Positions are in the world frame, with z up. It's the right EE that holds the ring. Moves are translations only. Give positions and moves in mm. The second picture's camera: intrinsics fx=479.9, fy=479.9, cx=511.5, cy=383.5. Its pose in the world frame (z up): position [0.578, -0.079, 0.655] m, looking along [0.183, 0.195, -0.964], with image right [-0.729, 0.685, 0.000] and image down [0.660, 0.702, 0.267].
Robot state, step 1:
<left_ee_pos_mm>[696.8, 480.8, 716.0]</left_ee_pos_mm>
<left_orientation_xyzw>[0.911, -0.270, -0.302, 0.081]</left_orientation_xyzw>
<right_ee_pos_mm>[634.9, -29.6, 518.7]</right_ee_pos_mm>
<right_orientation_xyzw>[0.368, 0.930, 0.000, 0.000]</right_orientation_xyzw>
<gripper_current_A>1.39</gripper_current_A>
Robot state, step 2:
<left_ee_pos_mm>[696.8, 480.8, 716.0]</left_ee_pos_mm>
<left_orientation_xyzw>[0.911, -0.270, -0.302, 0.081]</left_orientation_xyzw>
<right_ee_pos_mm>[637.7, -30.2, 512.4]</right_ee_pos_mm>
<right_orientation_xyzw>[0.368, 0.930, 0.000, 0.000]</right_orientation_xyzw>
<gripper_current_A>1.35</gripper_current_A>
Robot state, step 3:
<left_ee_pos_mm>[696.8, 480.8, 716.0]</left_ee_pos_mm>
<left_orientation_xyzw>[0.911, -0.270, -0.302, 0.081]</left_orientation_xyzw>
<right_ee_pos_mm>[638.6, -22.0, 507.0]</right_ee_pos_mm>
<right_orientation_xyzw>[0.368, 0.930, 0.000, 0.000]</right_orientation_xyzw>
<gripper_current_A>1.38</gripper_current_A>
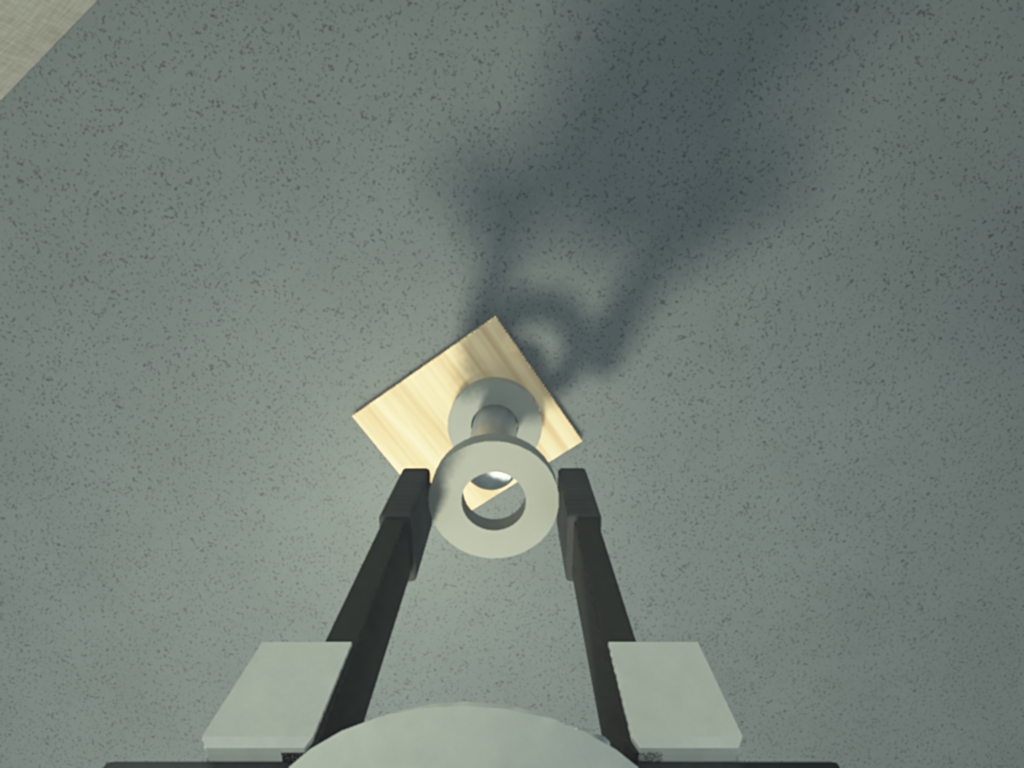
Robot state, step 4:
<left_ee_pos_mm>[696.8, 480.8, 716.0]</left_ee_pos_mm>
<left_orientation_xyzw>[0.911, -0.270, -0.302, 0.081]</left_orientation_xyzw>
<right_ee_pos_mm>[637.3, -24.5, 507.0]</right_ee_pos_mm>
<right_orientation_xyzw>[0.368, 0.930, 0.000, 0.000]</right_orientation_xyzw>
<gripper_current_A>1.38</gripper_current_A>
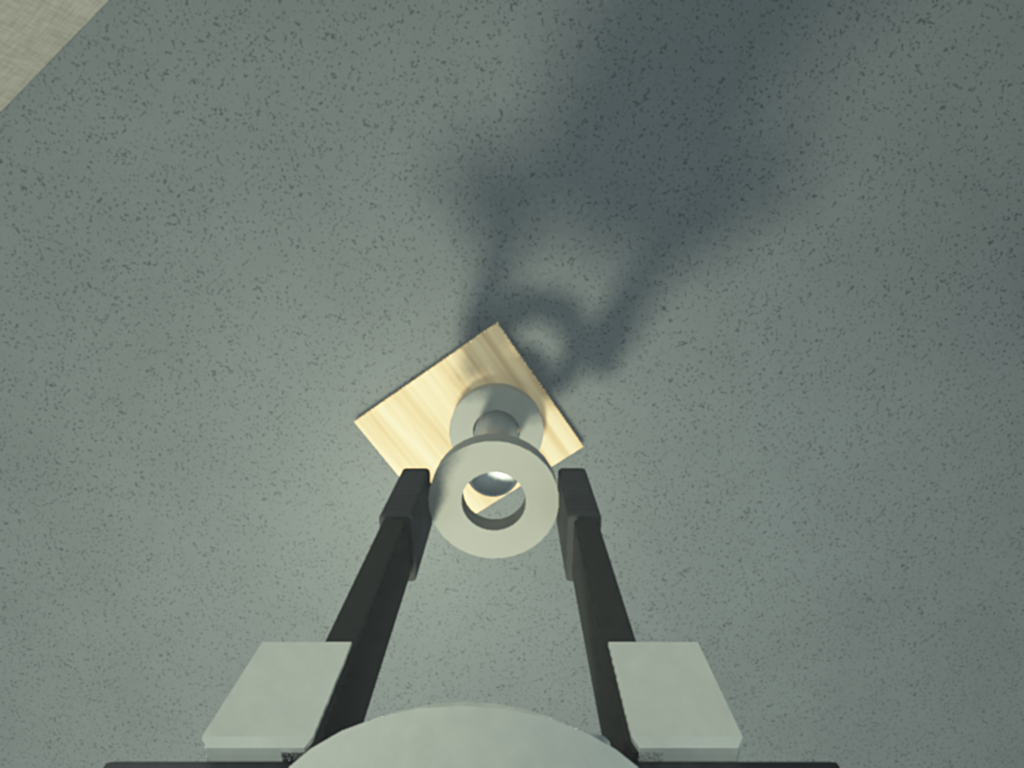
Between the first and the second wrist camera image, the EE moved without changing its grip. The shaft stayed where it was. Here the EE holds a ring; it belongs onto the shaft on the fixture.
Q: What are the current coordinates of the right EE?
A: [637.3, -24.5, 507.0]

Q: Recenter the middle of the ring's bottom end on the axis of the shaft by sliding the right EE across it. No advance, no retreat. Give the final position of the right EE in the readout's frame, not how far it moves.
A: [637.8, -25.5, 507.0]
